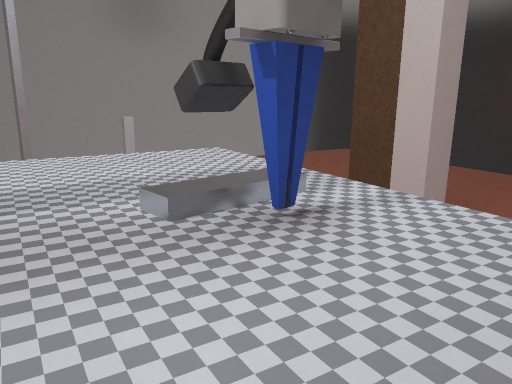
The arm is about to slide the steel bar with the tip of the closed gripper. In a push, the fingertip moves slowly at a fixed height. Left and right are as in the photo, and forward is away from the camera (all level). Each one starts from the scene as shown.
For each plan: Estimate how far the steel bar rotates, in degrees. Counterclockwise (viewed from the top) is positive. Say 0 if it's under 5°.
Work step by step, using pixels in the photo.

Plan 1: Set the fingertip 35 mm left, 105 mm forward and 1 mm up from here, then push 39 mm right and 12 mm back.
Center of mass: [230, 189]
Path: [241, 177] to [281, 180]
Looking along the push, its line passes 58 mm left of the center of mass.
Pushing on the left turns it clockwise.
Answer: -14

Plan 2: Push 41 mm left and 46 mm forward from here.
Center of mass: [230, 189]
Path: [283, 207] to [231, 192]
The line of the push goes through the center of mass.
That leaves almost no lever to turn it.
Answer: 0

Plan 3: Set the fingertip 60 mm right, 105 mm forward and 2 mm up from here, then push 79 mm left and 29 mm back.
Center of mass: [230, 189]
Path: [336, 177] to [257, 183]
Looking along the push, its line passes 19 mm right of the center of mass.
Pushing on the right turns it counterclockwise.
Answer: 6

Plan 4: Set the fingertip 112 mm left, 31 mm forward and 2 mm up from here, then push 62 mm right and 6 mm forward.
Center of mass: [230, 189]
Path: [143, 193] to [219, 192]
Looking along the push, its line passes 9 mm right of the center of mass.
Pushing on the right turns it counterclockwise.
Answer: 16

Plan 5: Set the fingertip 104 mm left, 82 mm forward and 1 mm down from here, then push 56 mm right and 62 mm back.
Center of mass: [230, 189]
Path: [166, 183] to [220, 200]
Looking along the push, its line passes 22 mm right of the center of mass.
Pushing on the right turns it counterclockwise.
Answer: 29
